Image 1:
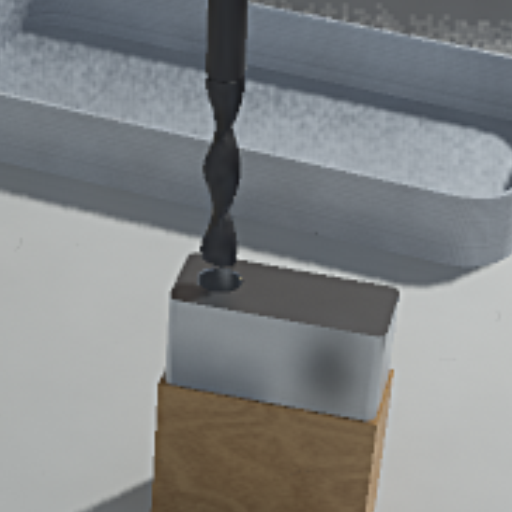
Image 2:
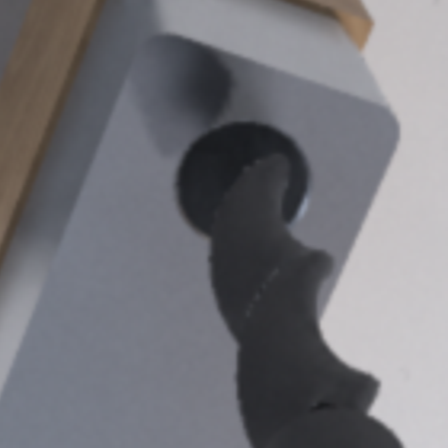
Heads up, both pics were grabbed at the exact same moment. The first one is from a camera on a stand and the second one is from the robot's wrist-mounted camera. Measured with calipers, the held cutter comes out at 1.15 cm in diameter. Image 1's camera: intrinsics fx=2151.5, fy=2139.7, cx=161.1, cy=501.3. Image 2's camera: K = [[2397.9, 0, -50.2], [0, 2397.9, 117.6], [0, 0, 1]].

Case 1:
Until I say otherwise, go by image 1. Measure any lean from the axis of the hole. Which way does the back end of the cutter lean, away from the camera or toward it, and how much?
Toward the camera, 2 degrees.
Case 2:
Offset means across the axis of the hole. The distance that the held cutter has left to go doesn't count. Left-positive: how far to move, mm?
-1 mm
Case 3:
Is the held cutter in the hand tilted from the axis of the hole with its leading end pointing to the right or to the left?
Right
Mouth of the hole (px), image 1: (219, 279)
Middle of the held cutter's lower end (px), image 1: (218, 261)
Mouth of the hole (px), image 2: (242, 184)
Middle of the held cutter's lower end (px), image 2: (250, 200)
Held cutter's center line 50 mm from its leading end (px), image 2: (309, 396)
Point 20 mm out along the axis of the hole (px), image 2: (266, 256)
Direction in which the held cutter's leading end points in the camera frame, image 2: [0.03, -0.28, 0.96]
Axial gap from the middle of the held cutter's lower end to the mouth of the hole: 7 mm
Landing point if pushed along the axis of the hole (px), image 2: (243, 176)
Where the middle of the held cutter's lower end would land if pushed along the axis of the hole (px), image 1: (216, 279)
